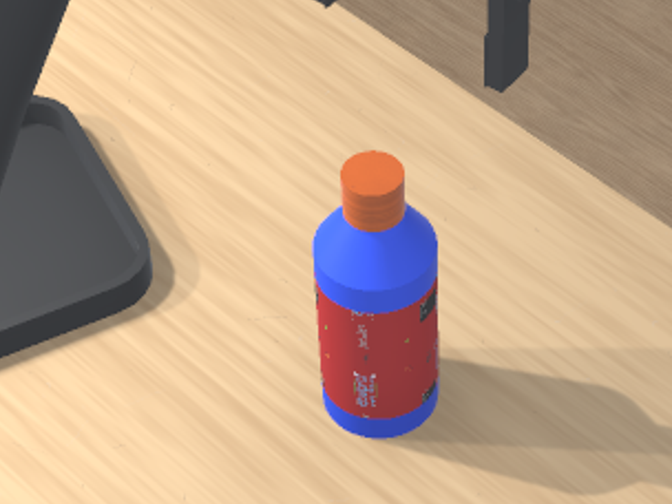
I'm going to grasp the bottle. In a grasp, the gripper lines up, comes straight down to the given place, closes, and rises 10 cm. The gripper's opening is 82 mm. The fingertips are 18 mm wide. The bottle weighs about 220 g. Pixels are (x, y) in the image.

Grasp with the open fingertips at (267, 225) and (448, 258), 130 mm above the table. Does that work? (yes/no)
no
